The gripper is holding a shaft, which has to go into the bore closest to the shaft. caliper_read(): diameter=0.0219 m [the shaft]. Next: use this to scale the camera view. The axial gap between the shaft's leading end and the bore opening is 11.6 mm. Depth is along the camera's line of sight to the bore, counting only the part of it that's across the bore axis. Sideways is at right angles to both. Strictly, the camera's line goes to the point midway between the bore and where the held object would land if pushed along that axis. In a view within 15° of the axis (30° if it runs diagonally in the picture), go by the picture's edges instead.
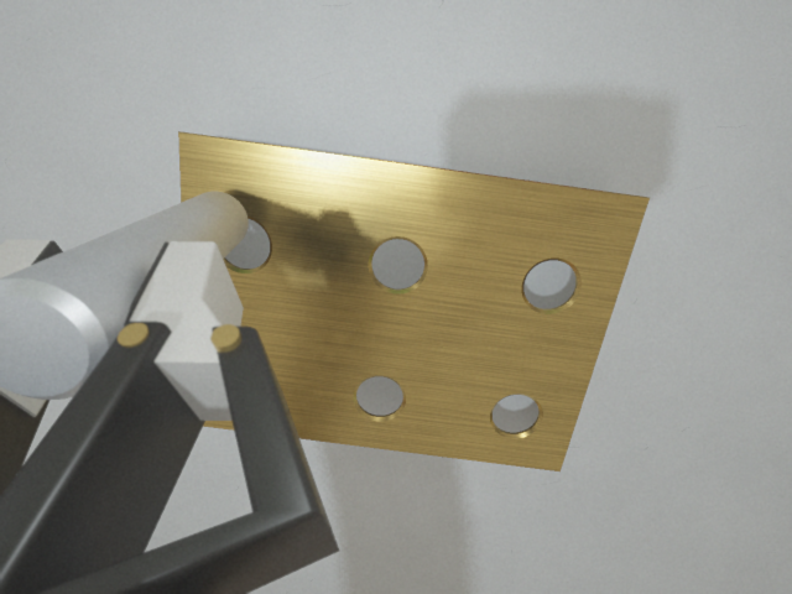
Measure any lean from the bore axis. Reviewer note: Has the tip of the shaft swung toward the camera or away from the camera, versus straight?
The tip has swung 5.3° away from the camera.

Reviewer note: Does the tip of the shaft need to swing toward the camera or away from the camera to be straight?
The tip needs to swing 5.3° toward the camera.
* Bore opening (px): [242, 244]

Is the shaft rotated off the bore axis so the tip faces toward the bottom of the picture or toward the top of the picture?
Up

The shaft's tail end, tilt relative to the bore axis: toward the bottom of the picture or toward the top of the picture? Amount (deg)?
Down, 4.4 deg
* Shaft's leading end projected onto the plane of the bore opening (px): [231, 215]
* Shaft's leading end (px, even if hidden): [220, 219]
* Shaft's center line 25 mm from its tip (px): [197, 234]
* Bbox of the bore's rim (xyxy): [215, 218, 268, 270]
